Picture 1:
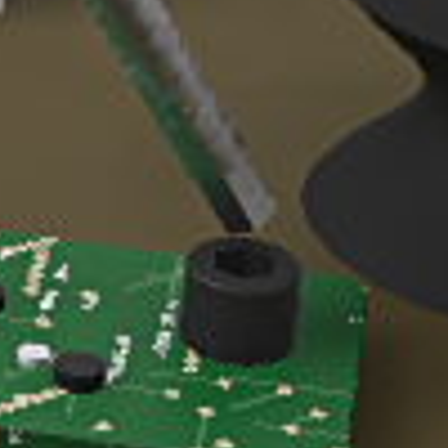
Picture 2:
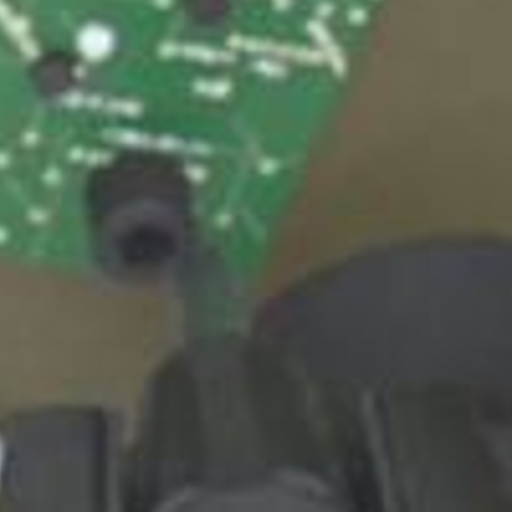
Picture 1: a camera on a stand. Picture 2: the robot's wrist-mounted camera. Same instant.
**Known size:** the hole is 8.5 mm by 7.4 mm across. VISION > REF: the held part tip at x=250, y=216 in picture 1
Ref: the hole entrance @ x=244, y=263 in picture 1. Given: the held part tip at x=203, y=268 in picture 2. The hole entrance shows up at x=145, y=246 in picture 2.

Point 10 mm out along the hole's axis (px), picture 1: x=251, y=190
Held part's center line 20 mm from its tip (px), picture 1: x=181, y=100
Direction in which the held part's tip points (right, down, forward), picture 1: [0.50, 0.75, 0.44]
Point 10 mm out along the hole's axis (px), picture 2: x=154, y=302
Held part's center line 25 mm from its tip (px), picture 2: x=211, y=317
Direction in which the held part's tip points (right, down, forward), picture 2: [0.01, -0.22, 0.98]
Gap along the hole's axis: 2.7 mm
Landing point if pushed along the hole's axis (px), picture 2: x=200, y=253
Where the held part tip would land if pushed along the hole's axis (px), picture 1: x=248, y=235
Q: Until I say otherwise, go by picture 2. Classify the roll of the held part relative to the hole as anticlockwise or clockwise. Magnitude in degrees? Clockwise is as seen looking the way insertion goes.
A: 18° anticlockwise
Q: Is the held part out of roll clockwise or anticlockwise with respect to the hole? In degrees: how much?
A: 18° anticlockwise
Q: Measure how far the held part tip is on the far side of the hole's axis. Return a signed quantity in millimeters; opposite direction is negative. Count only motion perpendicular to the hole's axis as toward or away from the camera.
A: 2.9
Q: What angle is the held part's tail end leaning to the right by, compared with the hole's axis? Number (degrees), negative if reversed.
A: -1
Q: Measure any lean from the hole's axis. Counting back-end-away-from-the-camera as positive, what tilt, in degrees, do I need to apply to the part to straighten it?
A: 32 degrees
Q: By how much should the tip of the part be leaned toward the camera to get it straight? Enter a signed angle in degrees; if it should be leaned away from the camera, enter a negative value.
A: 32°
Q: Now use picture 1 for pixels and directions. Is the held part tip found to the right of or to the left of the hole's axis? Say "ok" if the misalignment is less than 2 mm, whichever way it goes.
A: ok
